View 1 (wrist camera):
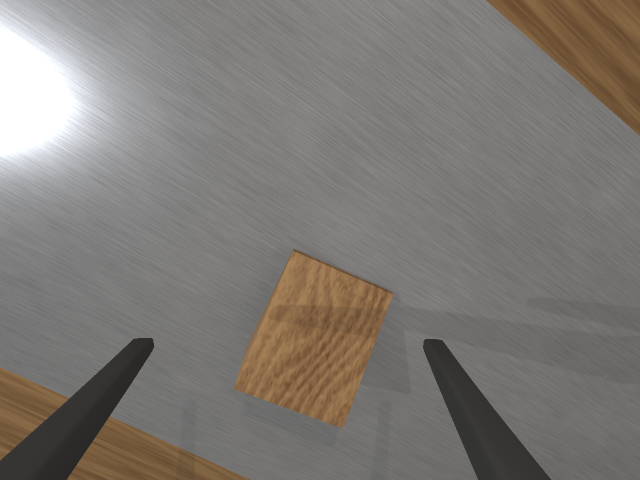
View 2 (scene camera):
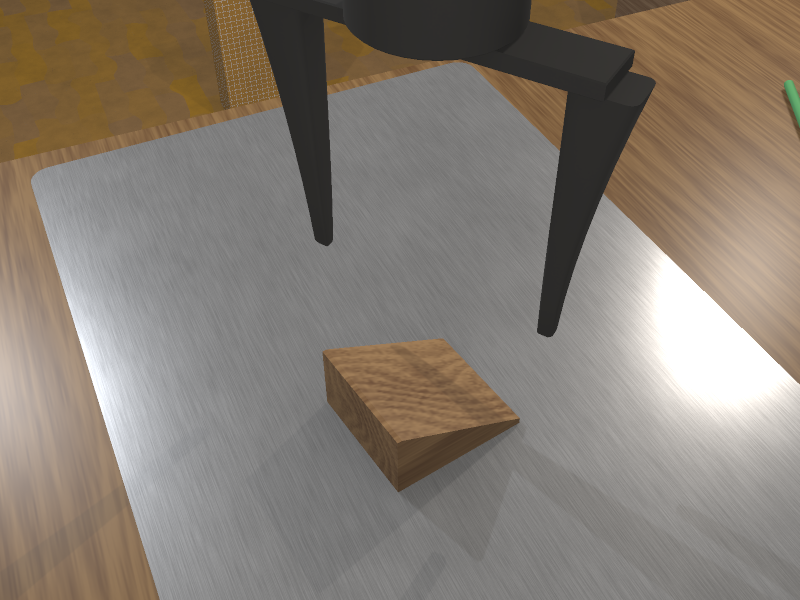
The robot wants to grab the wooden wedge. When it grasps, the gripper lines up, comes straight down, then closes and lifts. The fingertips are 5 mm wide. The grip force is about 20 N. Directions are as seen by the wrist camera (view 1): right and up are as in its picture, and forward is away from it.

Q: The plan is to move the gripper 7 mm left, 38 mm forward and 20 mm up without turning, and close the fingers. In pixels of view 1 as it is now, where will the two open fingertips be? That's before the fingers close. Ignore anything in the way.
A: (179, 274) and (383, 275)

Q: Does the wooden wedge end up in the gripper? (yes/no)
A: no

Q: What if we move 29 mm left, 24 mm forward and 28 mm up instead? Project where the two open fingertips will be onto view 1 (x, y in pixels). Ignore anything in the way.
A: (113, 258) and (337, 259)

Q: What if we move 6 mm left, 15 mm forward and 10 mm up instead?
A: (158, 305) and (397, 306)

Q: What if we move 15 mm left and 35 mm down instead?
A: (111, 443) and (381, 444)
